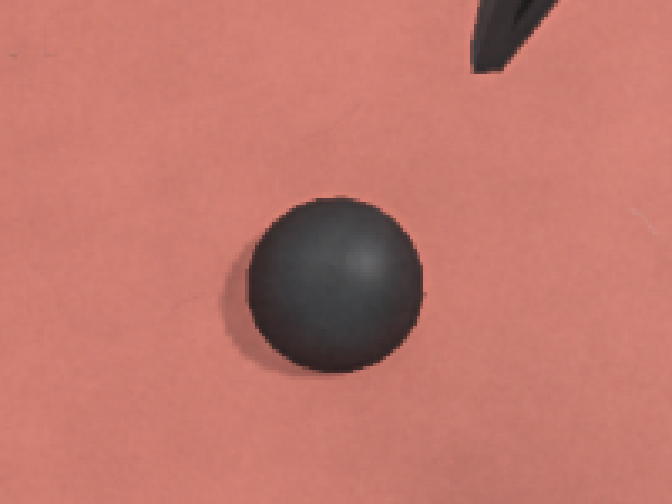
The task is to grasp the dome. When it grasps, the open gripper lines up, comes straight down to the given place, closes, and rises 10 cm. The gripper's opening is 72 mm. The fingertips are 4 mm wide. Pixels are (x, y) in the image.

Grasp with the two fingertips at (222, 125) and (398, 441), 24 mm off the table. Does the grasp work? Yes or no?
No
